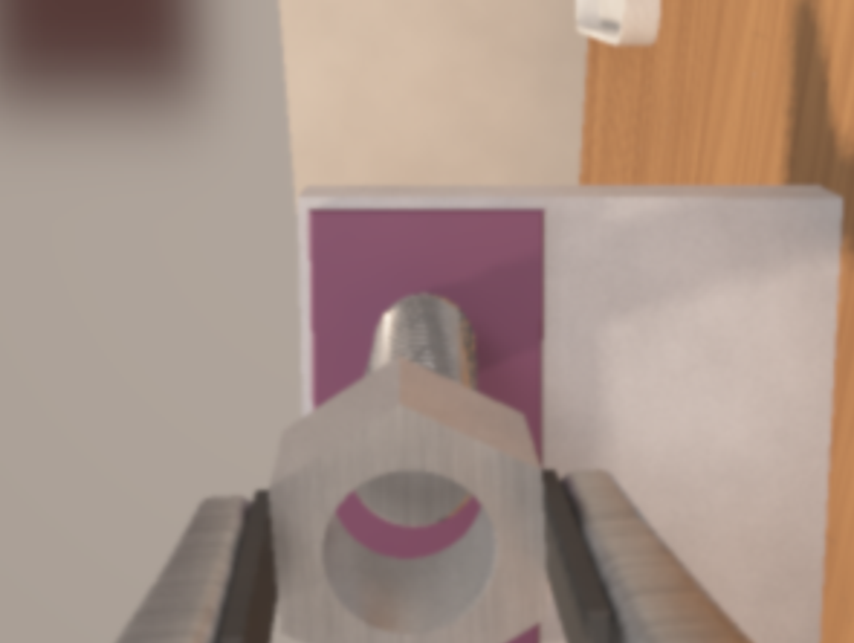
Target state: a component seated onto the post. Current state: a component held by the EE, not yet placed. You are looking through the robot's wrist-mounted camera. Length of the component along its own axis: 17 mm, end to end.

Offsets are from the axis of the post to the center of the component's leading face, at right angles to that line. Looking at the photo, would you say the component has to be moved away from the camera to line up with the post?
Yes
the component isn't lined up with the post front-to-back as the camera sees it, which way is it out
forward, toward the camera
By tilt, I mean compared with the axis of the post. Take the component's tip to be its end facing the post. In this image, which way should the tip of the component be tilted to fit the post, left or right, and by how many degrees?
Right, 4 degrees
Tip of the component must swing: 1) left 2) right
2
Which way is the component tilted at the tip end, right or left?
Left
